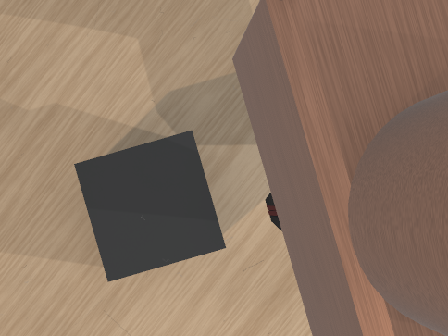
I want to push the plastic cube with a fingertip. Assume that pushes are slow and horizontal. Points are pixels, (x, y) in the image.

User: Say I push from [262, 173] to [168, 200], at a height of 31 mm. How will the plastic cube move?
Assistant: It slides along with almost no turn.
